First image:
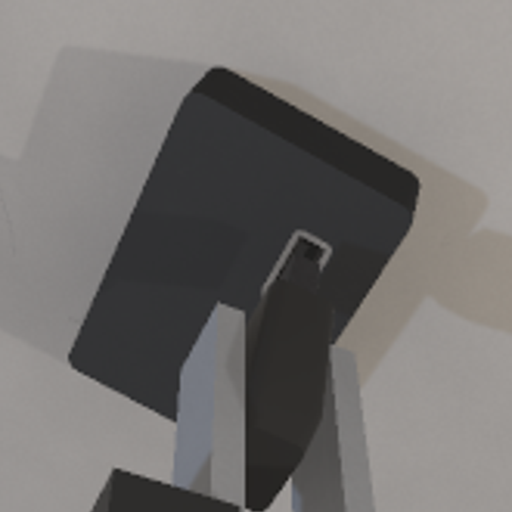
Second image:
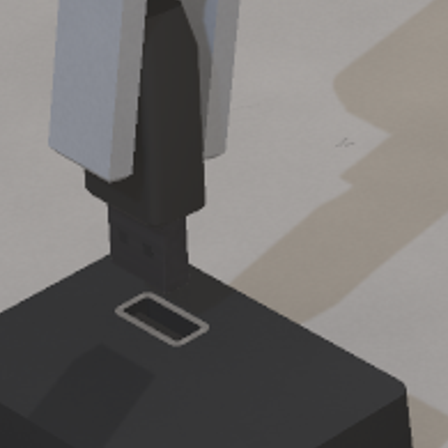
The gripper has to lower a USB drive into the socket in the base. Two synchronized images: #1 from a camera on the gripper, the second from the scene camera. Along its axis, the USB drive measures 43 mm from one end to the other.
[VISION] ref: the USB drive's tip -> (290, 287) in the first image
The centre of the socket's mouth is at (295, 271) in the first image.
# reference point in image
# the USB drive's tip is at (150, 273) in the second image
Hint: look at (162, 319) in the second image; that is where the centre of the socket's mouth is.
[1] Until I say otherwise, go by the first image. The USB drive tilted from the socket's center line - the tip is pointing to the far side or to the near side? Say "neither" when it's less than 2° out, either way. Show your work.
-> If it were straight, the USB drive would be seen about 30° from end-on
It's seen about 31° from end-on
Its tail end leans 31 - 30 = 1° to the far side, so its tip points to the near side
=> neither
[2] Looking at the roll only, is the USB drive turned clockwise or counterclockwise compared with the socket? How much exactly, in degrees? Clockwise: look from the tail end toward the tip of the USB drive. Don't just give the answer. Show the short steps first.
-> Across its tip, its midline runs from (277, 281) to (303, 293)
Matched to the socket, that would run from (277, 281) to (303, 293)
So it's rolled about 0°
=> 0°
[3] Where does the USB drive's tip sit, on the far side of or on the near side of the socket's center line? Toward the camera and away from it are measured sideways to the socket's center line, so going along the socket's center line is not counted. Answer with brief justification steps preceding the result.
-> The first image: tip at (290, 287), socket at (295, 271)
The second image: tip at (150, 273), socket at (162, 319)
Let g be the gap along the axis, d the offset away from the first image's camera, and s the offset to the right in the first image
s ≈ 0.2 mm
In the first image it looks 2.5 mm out along the axis: 0.49 g + 0.87 d = 2.5
In the second image it looks 6.6 mm out along the axis: 0.83 g - 0.41 d + 0.38 s = 6.6
Solving: g = 7.3 mm, d = -1.2 mm
=> near side
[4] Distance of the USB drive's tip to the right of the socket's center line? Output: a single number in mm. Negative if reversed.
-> 0.2
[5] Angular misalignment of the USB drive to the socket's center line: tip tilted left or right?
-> left
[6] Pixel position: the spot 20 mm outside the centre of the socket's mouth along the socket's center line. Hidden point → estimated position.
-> (270, 334)
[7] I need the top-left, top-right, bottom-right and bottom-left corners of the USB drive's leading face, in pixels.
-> (295, 251), (321, 264), (286, 321), (261, 309)
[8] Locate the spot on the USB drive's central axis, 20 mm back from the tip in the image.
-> (276, 361)
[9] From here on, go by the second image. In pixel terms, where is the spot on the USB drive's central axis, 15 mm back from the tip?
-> (144, 179)
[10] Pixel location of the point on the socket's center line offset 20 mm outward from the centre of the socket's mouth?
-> (143, 200)
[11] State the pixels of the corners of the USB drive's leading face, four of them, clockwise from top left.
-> (110, 263), (135, 253), (190, 283), (165, 294)
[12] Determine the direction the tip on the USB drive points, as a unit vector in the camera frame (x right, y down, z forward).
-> [-0.07, 0.83, 0.56]
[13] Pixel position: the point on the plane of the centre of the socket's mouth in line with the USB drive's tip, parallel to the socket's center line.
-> (156, 316)
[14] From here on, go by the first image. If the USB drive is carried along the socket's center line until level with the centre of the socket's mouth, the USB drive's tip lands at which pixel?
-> (299, 266)
